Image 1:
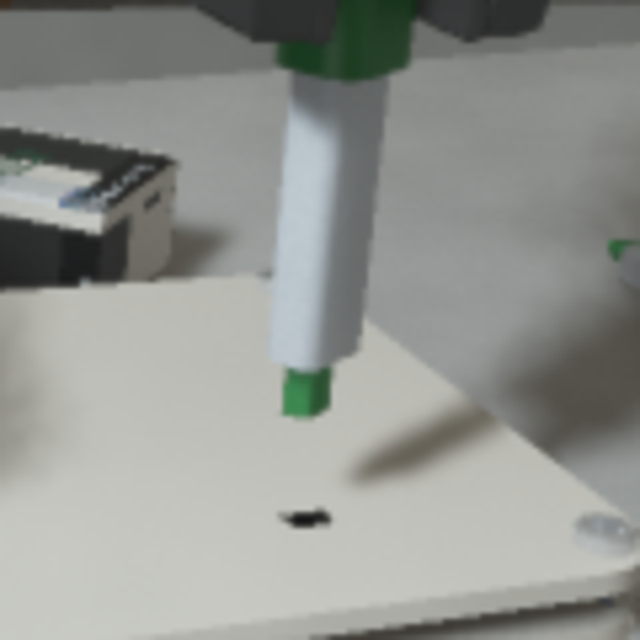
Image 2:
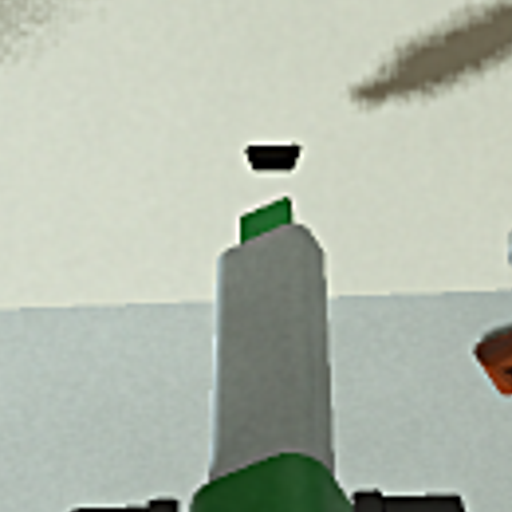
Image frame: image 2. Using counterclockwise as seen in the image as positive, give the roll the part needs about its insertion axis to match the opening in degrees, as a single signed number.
-27.1

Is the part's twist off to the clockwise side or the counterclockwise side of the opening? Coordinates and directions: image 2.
counterclockwise

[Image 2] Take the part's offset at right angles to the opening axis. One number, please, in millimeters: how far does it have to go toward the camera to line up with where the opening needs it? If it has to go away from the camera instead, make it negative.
-1.6 mm

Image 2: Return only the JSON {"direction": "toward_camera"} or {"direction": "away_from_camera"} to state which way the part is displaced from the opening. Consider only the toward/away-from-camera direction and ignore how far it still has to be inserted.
{"direction": "toward_camera"}
